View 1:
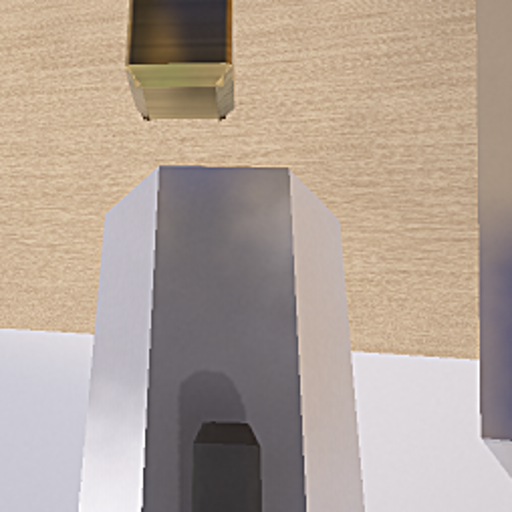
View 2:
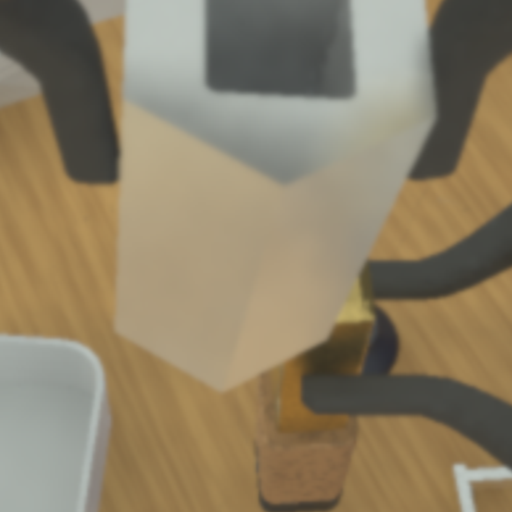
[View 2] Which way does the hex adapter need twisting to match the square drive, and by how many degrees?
Counterclockwise, 3°

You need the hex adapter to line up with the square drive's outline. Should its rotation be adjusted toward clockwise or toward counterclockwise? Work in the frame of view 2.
It should be adjusted toward counterclockwise.

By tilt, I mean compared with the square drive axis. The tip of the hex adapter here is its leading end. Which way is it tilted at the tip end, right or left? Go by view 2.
left

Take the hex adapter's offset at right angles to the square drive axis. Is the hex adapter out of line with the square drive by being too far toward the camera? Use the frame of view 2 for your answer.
Yes

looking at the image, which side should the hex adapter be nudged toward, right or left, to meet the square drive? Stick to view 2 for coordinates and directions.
right

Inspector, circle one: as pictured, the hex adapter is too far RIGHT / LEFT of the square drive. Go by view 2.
Left

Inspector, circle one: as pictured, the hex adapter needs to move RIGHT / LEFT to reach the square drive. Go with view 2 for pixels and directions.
Right
